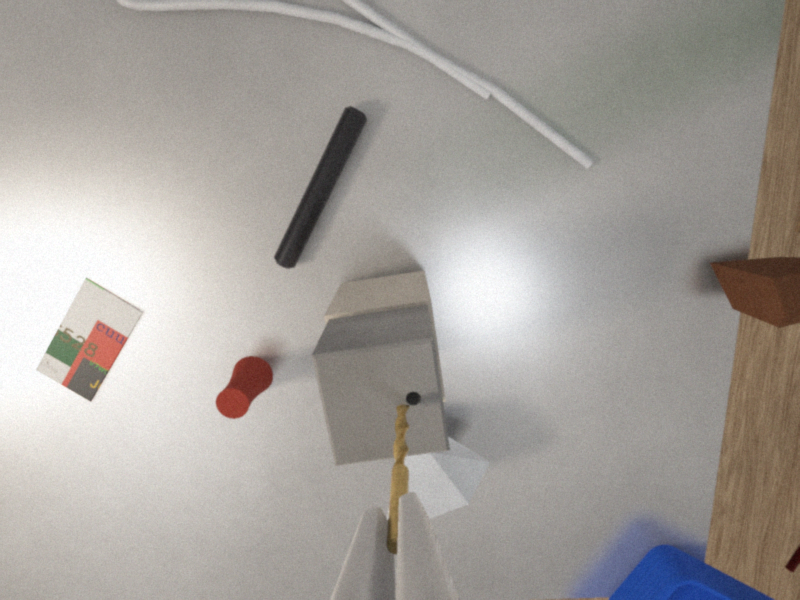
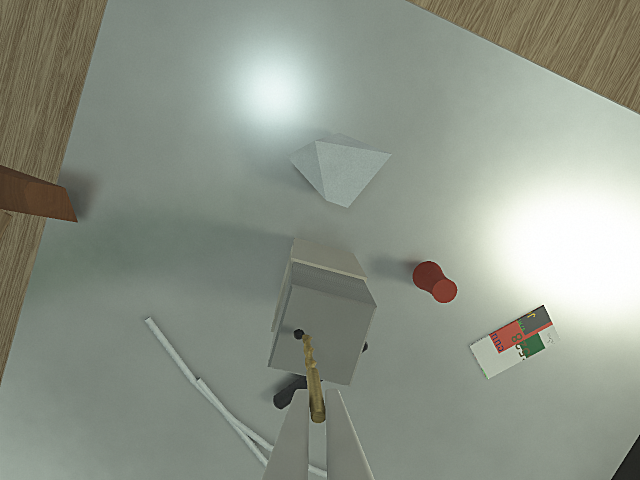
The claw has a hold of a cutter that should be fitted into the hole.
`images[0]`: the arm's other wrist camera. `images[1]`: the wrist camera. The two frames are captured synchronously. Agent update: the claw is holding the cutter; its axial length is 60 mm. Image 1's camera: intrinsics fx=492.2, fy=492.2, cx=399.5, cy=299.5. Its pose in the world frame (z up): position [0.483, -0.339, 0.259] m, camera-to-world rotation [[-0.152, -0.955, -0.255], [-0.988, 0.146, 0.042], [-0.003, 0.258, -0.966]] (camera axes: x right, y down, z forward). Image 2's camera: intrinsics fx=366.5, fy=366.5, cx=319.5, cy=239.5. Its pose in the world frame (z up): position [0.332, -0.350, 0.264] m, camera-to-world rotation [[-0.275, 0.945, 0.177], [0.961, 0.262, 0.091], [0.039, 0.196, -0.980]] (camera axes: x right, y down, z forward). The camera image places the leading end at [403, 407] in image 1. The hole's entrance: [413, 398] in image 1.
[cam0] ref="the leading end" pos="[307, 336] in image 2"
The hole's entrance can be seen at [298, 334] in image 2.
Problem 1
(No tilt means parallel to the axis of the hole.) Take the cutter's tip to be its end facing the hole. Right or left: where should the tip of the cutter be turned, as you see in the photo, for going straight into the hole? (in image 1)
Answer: left

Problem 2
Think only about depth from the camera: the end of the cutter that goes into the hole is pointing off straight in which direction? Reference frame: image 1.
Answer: Toward the camera

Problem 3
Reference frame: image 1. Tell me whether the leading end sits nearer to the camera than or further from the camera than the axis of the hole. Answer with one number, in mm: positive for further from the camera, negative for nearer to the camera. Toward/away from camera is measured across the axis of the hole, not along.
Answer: +1.6

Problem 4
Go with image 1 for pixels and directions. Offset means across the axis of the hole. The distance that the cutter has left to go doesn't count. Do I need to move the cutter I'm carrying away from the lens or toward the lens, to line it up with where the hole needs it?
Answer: I need to move it toward the lens.
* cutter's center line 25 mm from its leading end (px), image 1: [401, 452]
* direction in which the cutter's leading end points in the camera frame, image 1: [0.03, -0.32, 0.95]
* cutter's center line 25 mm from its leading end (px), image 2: [310, 362]
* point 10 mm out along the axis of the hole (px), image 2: [298, 344]
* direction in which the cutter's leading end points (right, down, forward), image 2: [-0.09, -0.14, 0.99]
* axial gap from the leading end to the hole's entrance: 2.8 mm
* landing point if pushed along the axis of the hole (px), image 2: [307, 334]
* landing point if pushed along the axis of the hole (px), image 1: [403, 403]
